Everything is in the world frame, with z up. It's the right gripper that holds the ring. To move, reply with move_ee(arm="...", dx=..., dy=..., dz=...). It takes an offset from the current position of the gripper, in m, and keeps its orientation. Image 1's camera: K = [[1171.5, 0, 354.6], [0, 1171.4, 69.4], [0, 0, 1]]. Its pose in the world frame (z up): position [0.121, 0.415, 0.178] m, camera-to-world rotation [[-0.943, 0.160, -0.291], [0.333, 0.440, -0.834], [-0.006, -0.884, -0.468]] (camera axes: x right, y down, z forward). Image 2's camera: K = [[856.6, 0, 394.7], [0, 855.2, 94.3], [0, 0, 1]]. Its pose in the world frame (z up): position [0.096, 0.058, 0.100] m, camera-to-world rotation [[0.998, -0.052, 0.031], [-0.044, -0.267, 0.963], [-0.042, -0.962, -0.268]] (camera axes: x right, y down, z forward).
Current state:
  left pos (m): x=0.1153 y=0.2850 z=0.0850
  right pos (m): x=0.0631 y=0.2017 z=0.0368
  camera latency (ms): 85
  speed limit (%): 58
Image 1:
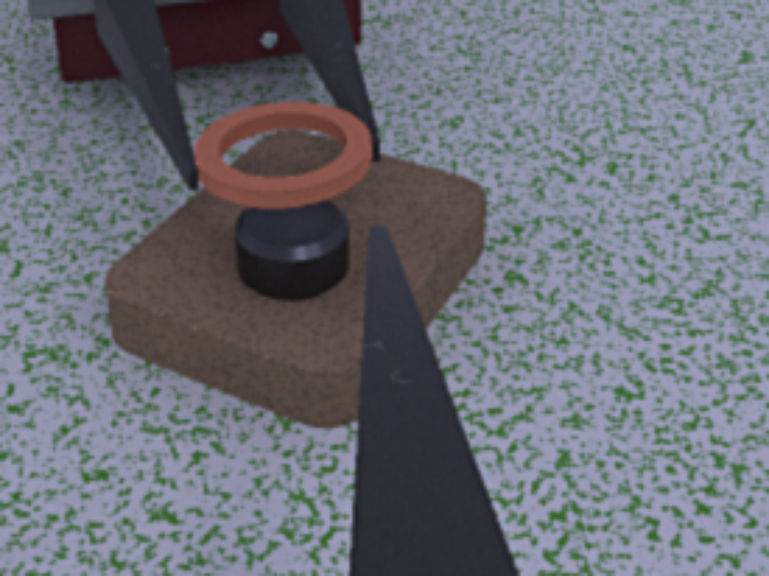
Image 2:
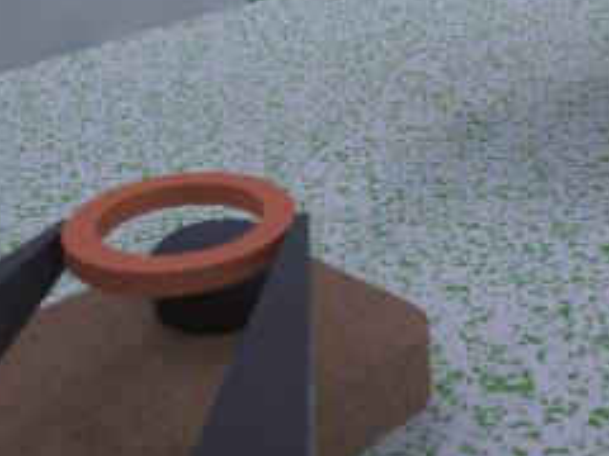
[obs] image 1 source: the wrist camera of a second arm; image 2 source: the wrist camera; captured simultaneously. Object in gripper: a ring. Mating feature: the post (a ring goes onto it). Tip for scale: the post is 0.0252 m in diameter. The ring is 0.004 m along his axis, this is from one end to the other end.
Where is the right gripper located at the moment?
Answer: x=0.0631 y=0.2017 z=0.0368
